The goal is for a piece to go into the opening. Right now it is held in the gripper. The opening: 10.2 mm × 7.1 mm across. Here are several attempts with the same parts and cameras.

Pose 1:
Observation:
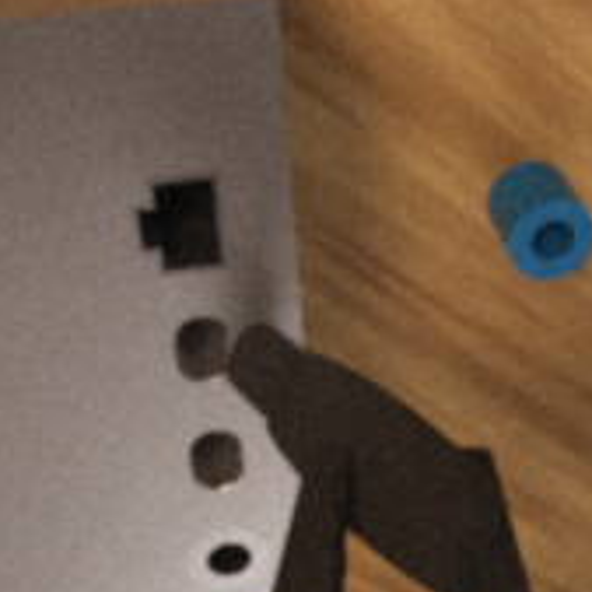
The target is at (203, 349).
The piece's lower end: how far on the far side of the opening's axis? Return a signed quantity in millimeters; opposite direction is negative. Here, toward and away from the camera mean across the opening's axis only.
1.0

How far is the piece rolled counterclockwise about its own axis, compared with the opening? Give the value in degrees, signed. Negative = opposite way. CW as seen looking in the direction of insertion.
-30.6

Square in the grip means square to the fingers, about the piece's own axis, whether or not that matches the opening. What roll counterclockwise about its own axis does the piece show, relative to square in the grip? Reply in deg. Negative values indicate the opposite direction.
-25.0

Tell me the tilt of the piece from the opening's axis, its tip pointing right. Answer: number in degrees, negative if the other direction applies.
-18.2

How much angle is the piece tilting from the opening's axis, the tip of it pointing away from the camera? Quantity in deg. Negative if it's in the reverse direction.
11.7

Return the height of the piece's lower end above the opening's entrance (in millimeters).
1.8 mm

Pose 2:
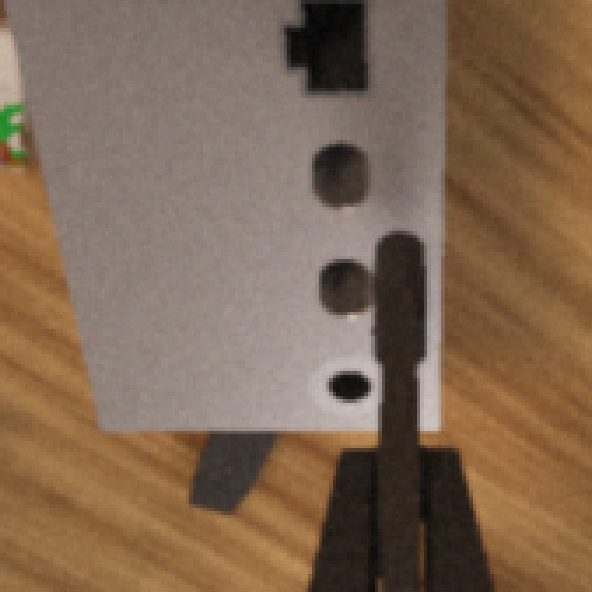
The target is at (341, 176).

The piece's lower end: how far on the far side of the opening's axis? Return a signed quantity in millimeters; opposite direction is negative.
9.1

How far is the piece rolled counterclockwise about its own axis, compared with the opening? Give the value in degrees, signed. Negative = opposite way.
0.0

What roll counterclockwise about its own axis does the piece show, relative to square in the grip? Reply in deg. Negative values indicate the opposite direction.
0.0

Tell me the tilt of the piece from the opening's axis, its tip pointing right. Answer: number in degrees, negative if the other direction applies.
0.2

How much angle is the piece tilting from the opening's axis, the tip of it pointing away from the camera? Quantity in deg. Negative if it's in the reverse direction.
-0.2

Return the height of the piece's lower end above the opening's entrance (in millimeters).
4.9 mm

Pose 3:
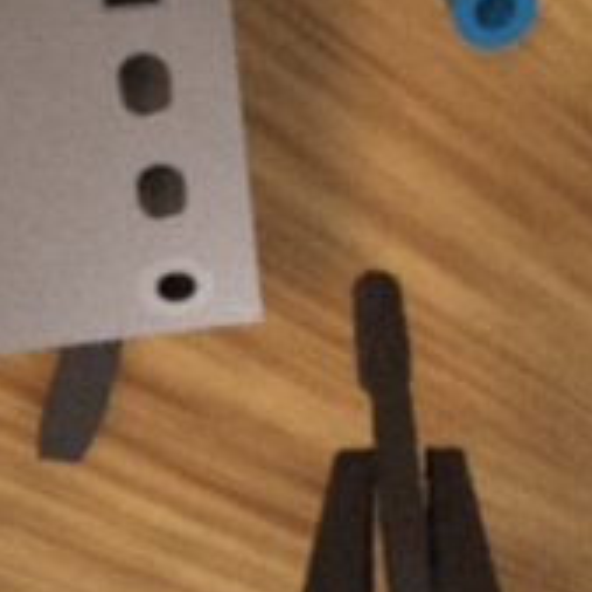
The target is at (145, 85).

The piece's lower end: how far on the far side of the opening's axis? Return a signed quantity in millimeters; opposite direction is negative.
16.9

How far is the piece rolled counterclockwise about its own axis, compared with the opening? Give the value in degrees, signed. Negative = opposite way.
0.0

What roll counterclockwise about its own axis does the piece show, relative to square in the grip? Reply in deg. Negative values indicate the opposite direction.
1.3

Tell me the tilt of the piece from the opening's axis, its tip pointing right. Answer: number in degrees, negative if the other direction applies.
5.4

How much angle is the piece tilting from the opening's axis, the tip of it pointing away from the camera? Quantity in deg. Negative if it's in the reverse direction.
11.0

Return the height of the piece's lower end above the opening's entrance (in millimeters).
33.1 mm

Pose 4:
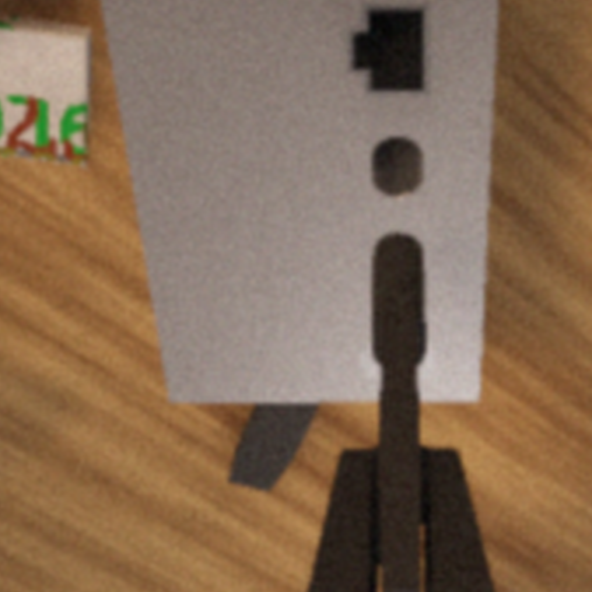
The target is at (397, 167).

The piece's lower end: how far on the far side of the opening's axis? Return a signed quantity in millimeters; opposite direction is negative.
0.0

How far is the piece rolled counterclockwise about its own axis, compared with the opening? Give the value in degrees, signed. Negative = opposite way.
0.0

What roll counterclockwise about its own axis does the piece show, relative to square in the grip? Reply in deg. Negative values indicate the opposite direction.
0.0

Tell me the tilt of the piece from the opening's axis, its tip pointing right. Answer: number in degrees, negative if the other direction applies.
0.0

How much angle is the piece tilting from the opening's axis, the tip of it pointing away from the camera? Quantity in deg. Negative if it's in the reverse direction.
0.0

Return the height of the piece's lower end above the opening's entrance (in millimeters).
20.3 mm

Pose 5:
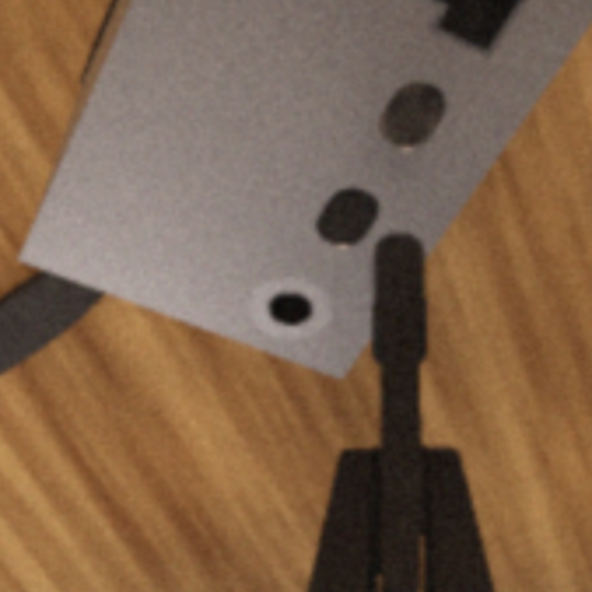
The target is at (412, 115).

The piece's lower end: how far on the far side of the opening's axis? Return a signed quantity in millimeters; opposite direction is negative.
14.1

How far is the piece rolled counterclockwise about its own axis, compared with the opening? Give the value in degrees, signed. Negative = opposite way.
27.2

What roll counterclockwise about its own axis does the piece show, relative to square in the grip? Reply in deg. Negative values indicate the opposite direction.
-1.0

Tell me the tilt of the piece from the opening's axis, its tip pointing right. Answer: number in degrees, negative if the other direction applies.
0.1

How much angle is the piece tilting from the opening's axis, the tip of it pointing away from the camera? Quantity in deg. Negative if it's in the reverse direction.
0.1

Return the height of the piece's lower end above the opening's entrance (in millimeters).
12.0 mm

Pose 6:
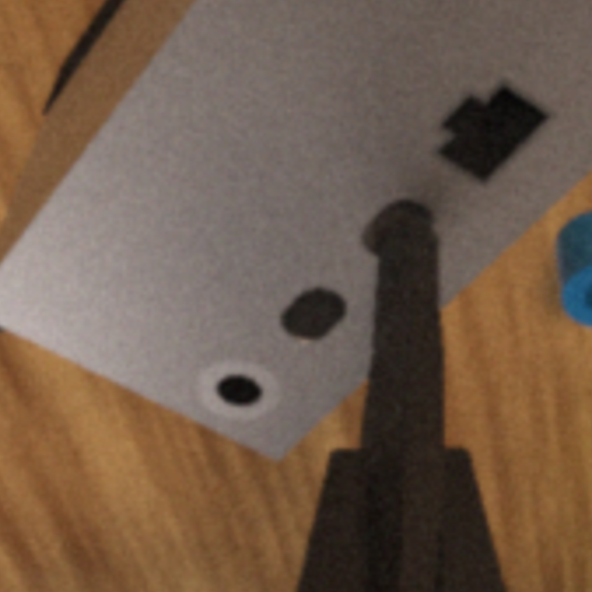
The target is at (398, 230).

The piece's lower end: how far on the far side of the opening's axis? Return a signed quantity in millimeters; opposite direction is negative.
1.6

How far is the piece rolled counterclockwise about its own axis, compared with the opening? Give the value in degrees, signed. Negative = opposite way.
11.8

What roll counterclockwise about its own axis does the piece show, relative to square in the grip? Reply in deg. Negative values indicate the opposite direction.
-25.8

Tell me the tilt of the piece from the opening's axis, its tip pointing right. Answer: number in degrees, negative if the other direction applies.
1.5

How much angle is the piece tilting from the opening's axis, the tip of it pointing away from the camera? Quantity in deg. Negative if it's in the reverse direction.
-2.0

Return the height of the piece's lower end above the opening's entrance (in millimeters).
1.9 mm
